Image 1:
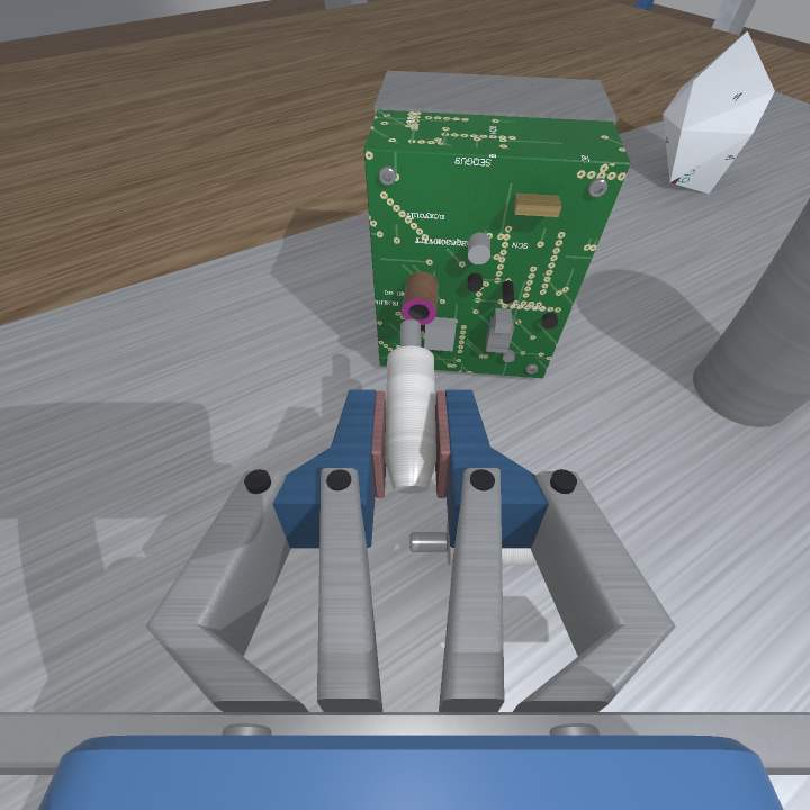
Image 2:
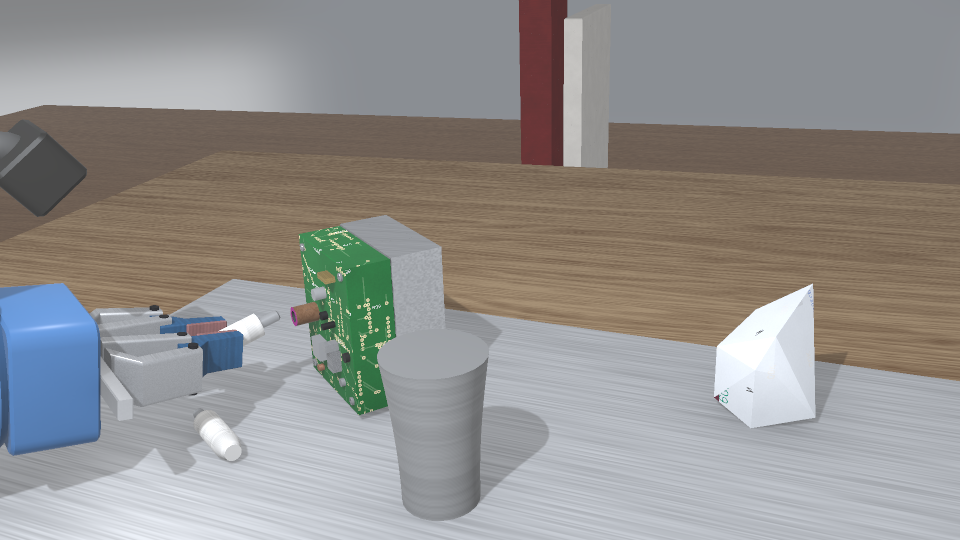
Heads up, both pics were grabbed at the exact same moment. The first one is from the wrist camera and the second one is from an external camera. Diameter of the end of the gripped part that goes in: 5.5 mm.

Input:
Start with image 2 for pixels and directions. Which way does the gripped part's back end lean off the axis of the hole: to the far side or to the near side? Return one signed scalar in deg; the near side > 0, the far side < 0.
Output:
0
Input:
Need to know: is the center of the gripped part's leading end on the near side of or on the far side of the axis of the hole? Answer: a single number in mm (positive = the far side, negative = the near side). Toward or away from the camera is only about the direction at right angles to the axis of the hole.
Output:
1
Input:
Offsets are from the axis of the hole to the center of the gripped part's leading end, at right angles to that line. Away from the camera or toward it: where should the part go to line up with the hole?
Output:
Toward it
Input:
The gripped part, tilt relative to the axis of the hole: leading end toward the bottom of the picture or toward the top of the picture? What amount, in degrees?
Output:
Up, 13°
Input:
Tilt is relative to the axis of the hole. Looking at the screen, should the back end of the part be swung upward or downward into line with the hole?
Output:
upward
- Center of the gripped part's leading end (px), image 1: (410, 323)
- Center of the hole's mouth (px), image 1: (419, 312)
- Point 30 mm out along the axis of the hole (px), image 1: (409, 395)
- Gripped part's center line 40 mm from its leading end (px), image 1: (410, 466)
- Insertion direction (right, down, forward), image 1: [0.09, -0.81, 0.58]
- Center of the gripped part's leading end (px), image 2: (278, 314)
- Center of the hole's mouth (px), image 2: (293, 316)
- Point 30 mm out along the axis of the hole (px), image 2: (235, 331)
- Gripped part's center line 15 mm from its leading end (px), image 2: (251, 328)
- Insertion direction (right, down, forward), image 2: [0.86, -0.21, 0.47]
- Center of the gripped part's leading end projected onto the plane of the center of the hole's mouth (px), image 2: (292, 311)
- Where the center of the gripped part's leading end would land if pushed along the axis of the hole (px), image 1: (413, 305)
